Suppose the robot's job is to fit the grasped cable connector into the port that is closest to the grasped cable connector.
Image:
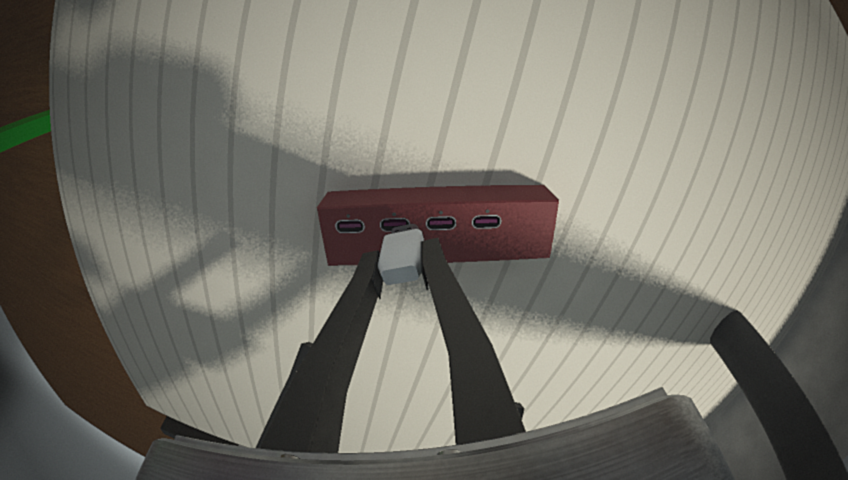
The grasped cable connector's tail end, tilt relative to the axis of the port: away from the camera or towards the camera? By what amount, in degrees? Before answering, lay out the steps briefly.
If it were straight, the grasped cable connector would be seen about 27° from end-on
It's seen about 28° from end-on
Its tail end leans 28 - 27 = 1° away from the camera, so its leading end points towards the camera
Answer: away, 1°
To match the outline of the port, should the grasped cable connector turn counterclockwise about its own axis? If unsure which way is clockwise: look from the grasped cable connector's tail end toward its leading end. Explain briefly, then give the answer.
Across its leading end, its midline runs from [391, 233] to [418, 227]
Matched to the port, that would run from [391, 230] to [418, 230]
So it's rolled about 11° counterclockwise
Answer: no
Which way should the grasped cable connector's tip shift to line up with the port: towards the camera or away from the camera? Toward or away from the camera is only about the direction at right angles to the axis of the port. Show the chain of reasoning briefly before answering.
Leading end at [405, 230], port at [394, 224]
Gap along the axis ≈ 0.3 mm
Pushed straight in, it lands at [405, 230]
Its miss has a component of 4.3 px away from the camera
Scale that way ≈ 1.7 px/mm
Offset = 4.3 / 1.7 = 2.5 mm
Answer: towards
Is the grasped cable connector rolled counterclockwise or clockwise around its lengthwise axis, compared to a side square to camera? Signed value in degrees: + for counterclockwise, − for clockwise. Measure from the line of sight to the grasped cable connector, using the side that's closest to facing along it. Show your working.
Across its leading end, its midline runs from [391, 233] to [418, 227]
Square to the camera, that would run from [391, 229] to [418, 232]
So it's rolled about 20° counterclockwise
Answer: +20
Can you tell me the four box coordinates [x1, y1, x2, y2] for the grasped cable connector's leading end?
[391, 223, 418, 237]
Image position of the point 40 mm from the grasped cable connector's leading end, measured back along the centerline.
[399, 275]
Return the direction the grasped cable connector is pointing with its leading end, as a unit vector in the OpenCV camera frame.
[0.02, -0.47, 0.88]
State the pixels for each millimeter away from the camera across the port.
1.7
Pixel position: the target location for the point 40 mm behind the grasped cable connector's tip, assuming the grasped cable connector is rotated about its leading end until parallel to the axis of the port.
[401, 274]
